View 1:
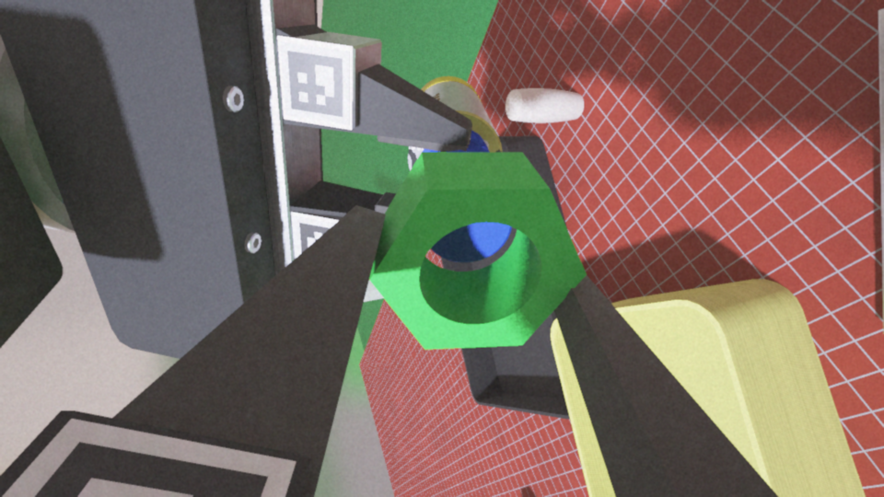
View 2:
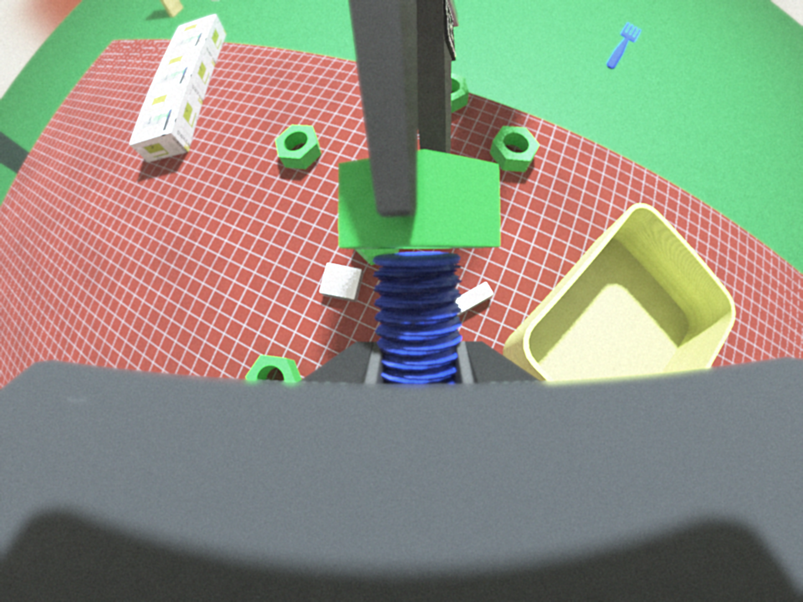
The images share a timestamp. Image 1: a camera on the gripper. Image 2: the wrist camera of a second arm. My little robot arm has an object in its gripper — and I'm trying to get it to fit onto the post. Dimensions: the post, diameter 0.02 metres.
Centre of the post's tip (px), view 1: (466, 224)
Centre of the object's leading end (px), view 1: (466, 228)
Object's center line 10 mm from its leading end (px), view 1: (474, 255)
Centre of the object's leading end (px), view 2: (417, 247)
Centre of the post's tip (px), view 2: (416, 254)
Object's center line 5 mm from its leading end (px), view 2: (417, 225)
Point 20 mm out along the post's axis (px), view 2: (413, 164)
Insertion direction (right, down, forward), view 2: [0.03, 0.98, 0.19]
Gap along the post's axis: 2 mm
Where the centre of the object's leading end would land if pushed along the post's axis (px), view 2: (417, 254)
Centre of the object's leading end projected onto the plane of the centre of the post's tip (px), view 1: (466, 225)
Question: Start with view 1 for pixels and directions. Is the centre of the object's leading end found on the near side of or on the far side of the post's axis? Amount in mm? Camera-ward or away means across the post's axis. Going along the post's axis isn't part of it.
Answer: 0 mm
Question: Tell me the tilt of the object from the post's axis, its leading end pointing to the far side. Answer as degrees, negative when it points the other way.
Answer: -2
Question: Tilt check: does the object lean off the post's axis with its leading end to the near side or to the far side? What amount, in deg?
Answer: 2° to the near side
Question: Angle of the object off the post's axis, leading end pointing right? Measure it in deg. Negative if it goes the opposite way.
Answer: -3
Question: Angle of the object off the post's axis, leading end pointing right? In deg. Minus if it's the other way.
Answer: -3
